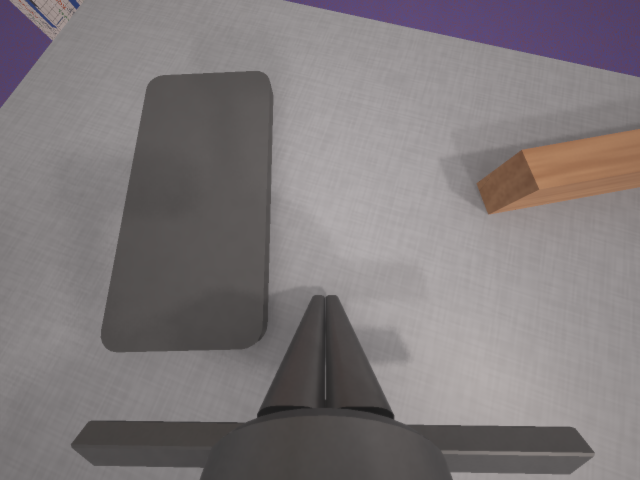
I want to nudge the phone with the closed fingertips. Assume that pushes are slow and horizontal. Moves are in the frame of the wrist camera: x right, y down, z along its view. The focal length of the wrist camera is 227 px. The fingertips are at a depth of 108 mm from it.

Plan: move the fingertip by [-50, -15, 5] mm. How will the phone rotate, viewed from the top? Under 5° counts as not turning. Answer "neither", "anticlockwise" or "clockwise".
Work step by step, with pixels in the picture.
The push goes from [325, 305] to [223, 272].
In the picture, it goes mostly left.
The center of mass is at [201, 194].
The push's line passes below the center of mass.
Pushing left, below the center of mass, turns it clockwise.
Answer: clockwise

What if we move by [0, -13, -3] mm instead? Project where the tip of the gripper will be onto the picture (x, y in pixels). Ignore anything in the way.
[325, 280]

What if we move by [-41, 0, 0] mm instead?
[238, 305]

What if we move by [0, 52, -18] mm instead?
[325, 449]

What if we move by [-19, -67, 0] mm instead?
[285, 164]

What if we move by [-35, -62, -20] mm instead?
[235, 159]
